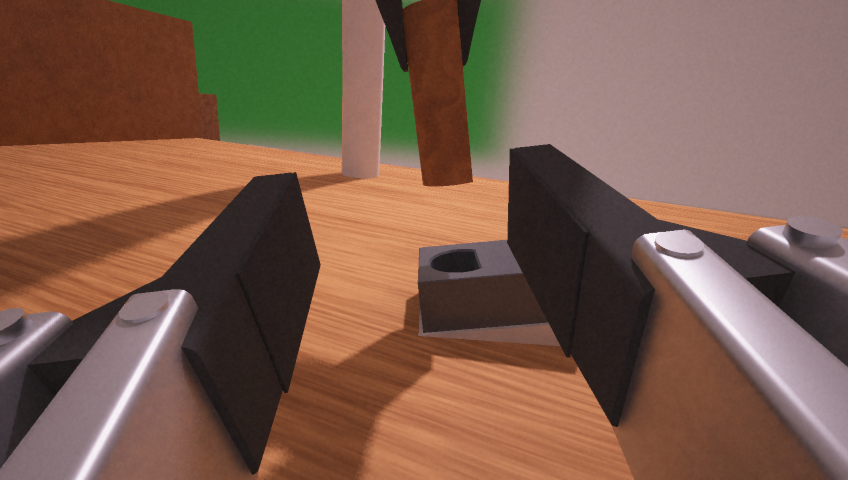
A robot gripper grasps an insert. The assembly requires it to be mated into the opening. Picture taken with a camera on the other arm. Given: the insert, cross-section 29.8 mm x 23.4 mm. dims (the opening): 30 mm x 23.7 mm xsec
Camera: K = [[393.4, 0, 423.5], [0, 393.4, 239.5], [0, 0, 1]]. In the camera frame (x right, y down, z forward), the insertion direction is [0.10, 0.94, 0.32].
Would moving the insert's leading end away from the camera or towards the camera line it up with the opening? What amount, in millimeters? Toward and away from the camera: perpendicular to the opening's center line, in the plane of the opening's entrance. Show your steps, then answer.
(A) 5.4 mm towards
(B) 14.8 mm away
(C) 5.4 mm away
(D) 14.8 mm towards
Tip at (452, 180), opening at (459, 259)
Gap along the axis ≈ 39.7 mm
Pushed straight in, it lands at (458, 256)
Its miss has a component of 3.8 px away from the camera
Scale that way ≈ 0.71 px/mm
Offset = 3.8 / 0.71 = 5.4 mm
Answer: A
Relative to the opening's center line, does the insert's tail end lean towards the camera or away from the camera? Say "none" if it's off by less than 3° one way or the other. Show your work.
If it were straight, the insert would be seen about 80° from end-on
It's seen about 82° from end-on
Its tail end leans 82 - 80 = 2° away from the camera, so its tip points towards the camera
Answer: none
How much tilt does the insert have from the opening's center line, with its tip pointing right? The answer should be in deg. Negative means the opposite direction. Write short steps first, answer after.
Tip at (452, 180)
50 mm back along its center line: (441, 71)
If it were straight, that would be at (444, 70)
The difference has a component of 3.1 px left
At about 2.22 px/mm, that's 3.1 / 2.22 = 1.4 mm
Its tail end leans asin(1.4 / 50) = 2° that way, so its tip points right
Answer: +2
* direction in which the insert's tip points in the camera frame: [0.12, 0.95, 0.27]
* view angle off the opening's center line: 68°
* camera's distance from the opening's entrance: 20.1 cm
